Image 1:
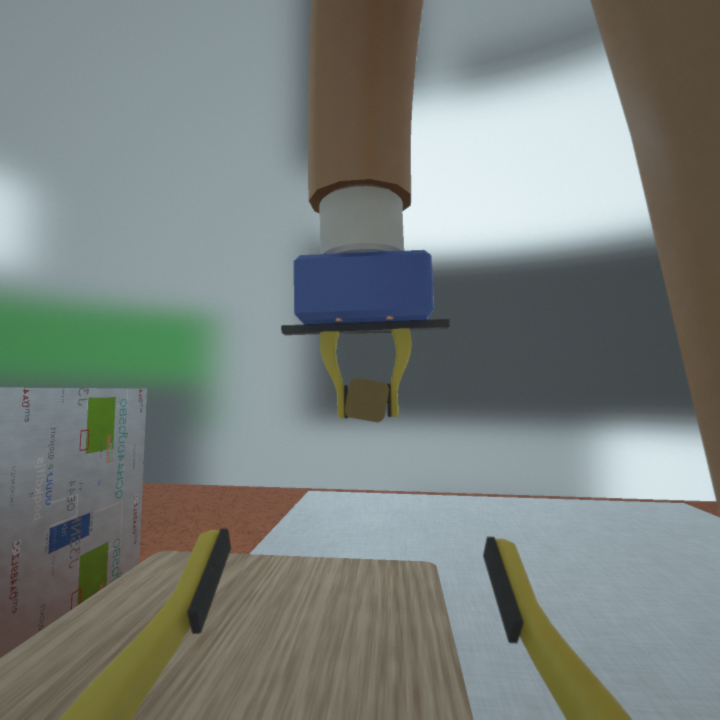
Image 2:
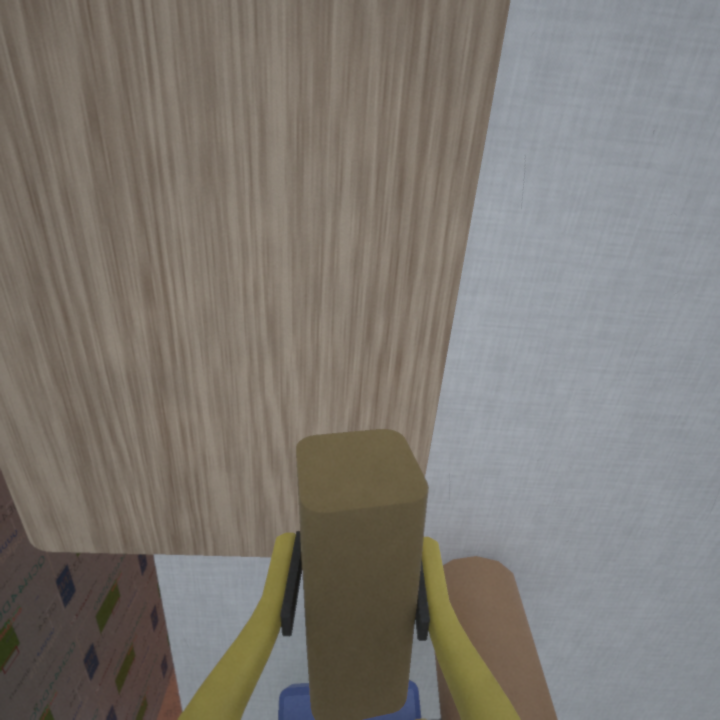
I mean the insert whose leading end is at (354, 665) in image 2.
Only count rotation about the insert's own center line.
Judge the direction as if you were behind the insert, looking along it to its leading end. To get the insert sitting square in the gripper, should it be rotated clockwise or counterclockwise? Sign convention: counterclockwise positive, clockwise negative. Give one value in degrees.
-12
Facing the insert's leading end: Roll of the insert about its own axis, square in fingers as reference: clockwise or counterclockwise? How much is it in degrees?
Clockwise, 12°
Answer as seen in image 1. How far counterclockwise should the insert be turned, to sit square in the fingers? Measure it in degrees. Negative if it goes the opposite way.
12
